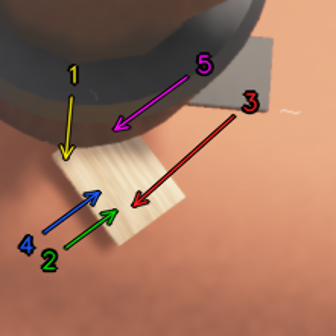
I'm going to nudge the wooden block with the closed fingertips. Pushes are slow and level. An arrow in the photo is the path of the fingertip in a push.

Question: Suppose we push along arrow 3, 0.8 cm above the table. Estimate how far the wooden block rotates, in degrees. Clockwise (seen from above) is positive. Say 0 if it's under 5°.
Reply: 45
